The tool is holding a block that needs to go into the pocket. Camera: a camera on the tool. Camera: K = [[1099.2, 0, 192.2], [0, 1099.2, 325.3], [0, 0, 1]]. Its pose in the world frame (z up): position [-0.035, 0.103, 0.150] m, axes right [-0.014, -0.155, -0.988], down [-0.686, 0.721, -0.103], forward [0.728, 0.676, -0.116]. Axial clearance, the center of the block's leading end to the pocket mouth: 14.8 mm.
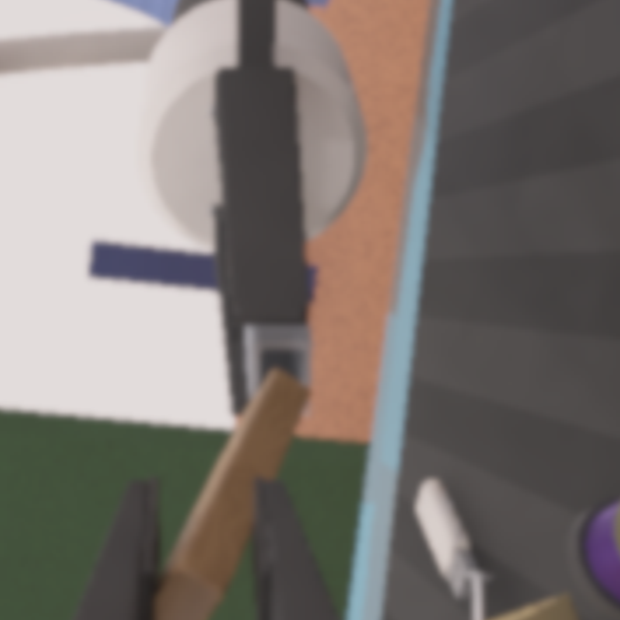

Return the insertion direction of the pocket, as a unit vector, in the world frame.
[0.96, 0.27, -0.07]

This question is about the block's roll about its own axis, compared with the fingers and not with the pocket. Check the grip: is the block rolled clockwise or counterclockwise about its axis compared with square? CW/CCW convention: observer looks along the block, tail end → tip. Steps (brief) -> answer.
Across its tip, its midline runs from [261, 392] to [294, 412]
Square in the fingers, that would run from [259, 399] to [297, 405]
So it's rolled about 27° clockwise
So: Clockwise

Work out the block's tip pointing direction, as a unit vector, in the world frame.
[0.92, 0.18, -0.36]

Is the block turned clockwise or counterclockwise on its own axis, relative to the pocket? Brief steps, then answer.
Across its tip, its midline runs from [261, 392] to [294, 412]
Matched to the pocket, that would run from [259, 399] to [297, 405]
So it's rolled about 27° clockwise
So: Clockwise

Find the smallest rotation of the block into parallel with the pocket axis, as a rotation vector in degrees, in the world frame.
[5, -16, 4]

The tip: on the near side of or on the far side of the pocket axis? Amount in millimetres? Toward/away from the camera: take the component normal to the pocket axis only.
3.3 mm to the near side

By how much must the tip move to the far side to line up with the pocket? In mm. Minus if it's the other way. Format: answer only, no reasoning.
3.3

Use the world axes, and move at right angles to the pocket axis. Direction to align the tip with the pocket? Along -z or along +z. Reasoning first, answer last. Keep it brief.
Move right ≈ 1.2 mm, along [0.01, -0.29, -0.96]
Move to the far side ≈ 3.3 mm, along [-0.28, 0.92, -0.28]
z: 1.2 × -0.96 + 3.3 × -0.28 = -2.1 mm
So: -z

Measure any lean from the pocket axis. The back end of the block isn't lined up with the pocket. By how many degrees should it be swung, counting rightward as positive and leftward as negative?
+18°

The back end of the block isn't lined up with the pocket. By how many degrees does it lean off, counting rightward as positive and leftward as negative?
-18°

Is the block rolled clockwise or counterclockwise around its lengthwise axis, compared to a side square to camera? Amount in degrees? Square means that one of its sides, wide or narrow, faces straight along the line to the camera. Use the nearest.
7 deg clockwise

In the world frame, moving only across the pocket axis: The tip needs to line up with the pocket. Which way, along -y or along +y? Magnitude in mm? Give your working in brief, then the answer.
Move right ≈ 1.2 mm, along [0.01, -0.29, -0.96]
Move to the far side ≈ 3.3 mm, along [-0.28, 0.92, -0.28]
y: 1.2 × -0.29 + 3.3 × 0.92 = 2.7 mm
So: 2.7 mm +y

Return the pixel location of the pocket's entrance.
[281, 379]

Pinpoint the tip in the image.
[278, 402]

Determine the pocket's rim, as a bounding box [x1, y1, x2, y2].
[258, 348, 305, 410]

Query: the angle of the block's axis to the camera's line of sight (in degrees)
35

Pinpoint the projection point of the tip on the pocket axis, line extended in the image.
[285, 414]

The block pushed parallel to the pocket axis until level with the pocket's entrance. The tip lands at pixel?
[274, 367]
